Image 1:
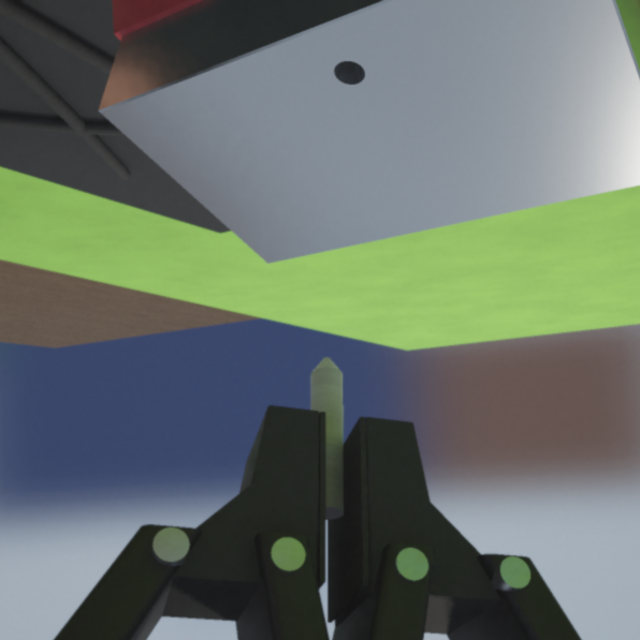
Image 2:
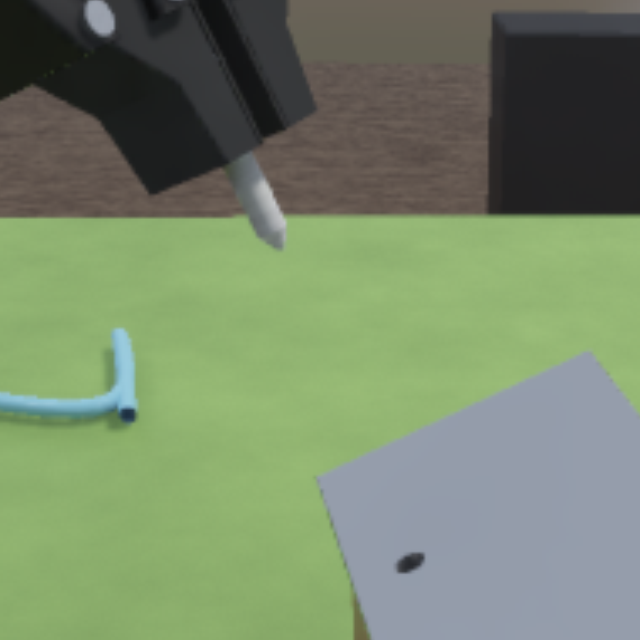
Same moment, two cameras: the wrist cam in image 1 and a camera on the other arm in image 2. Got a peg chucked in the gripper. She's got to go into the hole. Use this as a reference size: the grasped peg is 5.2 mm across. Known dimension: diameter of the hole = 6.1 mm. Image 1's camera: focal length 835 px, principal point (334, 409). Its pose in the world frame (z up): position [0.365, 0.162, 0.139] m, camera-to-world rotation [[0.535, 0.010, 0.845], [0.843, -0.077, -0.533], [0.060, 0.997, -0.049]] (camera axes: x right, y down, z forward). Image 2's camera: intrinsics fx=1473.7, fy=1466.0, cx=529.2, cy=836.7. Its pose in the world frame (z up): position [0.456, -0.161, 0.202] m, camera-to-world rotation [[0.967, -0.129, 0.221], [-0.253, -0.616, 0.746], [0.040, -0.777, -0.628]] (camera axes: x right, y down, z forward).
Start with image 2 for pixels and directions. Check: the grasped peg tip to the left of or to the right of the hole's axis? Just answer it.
right
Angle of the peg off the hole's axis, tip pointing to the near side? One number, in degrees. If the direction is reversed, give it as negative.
11
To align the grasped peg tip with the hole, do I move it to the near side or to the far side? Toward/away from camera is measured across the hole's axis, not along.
near side
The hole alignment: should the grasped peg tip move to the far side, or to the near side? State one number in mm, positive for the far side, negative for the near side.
-3
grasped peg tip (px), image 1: (326, 359)
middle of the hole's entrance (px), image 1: (349, 73)
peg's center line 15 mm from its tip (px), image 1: (326, 438)
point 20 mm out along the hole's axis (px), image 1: (334, 156)
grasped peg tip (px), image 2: (281, 249)
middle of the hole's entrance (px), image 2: (409, 562)
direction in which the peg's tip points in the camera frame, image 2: [0.40, 0.77, 0.51]
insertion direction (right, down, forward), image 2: [0.33, 0.67, 0.66]
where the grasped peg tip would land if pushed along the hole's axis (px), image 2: (422, 546)
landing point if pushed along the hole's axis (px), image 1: (374, 80)
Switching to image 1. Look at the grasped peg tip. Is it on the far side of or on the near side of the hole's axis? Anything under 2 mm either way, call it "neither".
neither
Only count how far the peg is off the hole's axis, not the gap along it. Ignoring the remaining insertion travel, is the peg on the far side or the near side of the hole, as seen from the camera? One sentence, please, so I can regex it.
It is on the far side.
